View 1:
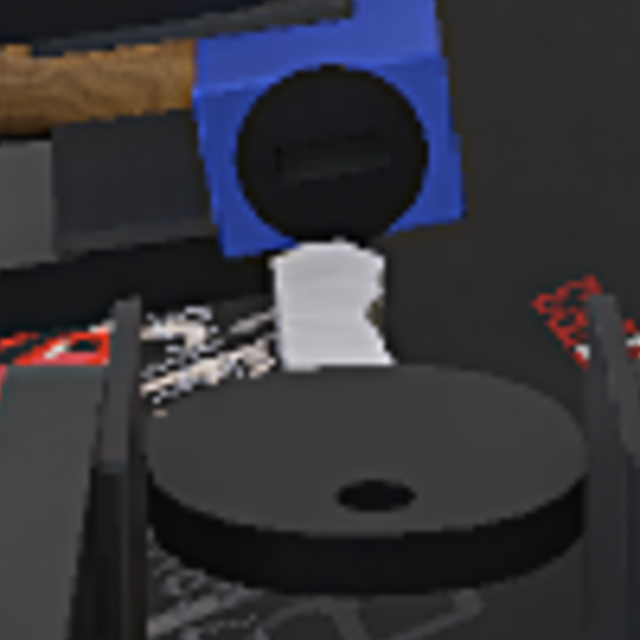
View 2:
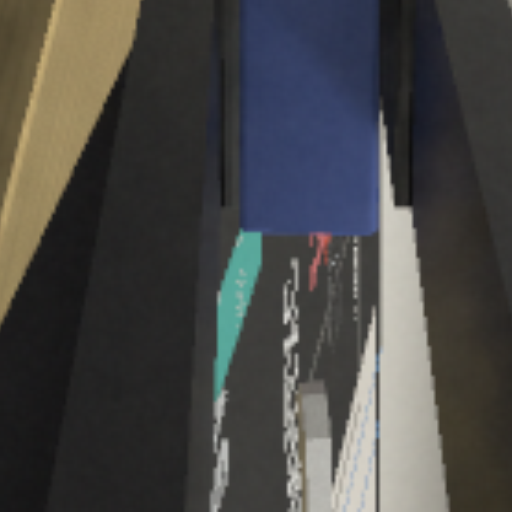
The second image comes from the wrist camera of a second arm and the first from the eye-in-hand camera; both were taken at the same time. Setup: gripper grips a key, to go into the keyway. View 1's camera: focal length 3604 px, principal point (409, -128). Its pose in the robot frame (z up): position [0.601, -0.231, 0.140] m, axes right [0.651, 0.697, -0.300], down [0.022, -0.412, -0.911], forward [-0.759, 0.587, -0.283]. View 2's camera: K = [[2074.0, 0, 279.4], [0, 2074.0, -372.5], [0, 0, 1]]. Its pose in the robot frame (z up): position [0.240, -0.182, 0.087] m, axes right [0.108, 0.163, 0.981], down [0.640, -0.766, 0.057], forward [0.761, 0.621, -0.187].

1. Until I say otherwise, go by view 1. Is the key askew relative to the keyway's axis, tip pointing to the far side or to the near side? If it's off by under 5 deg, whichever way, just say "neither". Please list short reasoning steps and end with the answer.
Tip at (325, 259)
30 mm back along its center line: (360, 449)
If it were straight, that would be at (338, 469)
The difference has a component of 17.4 px to the near side
At about 17.49 px/mm, that's 17.4 / 17.49 = 1.0 mm
Its tail end leans asin(1.0 / 30) = 2° that way, so its tip points to the far side
So: neither
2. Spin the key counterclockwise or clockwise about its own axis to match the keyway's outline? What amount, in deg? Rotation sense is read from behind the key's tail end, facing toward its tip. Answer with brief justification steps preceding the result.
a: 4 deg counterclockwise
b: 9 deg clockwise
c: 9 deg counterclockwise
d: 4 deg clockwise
Across its tip, its midline runs from (309, 260) to (342, 259)
Matched to the keyway, that would run from (309, 262) to (342, 256)
So it's rolled about 9° clockwise
So: c
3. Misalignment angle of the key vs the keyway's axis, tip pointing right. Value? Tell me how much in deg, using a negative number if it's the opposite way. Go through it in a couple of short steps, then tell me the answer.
Tip at (325, 259)
30 mm back along its center line: (360, 449)
If it were straight, that would be at (338, 469)
The difference has a component of 23.7 px right
At about 19.0 px/mm, that's 23.7 / 19.0 = 1.2 mm
Its tail end leans asin(1.2 / 30) = 2° that way, so its tip points left
So: -2
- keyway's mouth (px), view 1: (331, 156)
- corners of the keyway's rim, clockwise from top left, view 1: (275, 147), (381, 129), (387, 166), (282, 183)
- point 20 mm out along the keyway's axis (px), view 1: (339, 269)
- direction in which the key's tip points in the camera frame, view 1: [-0.08, -0.23, 0.97]
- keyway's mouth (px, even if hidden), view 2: (310, 193)
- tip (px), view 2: (312, 388)
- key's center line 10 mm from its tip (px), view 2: (315, 483)
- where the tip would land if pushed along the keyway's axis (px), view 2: (313, 197)
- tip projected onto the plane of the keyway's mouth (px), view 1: (319, 154)
